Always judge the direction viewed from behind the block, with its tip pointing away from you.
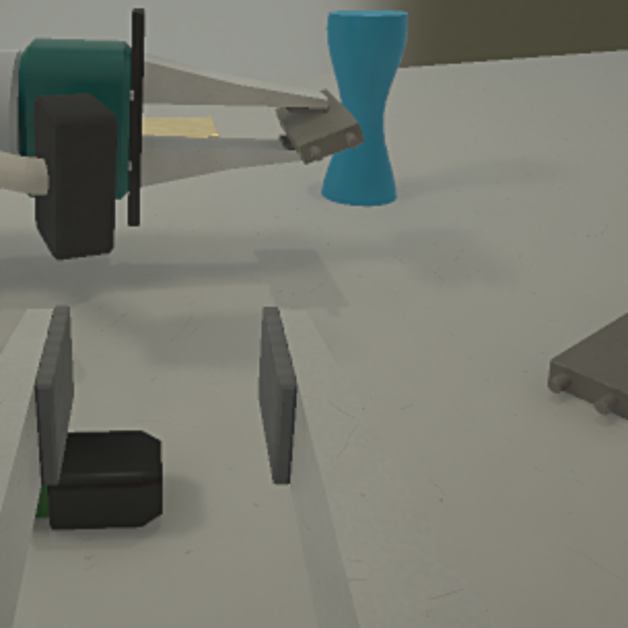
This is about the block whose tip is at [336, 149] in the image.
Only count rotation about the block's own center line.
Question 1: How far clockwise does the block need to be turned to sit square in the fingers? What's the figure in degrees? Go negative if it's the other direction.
-24
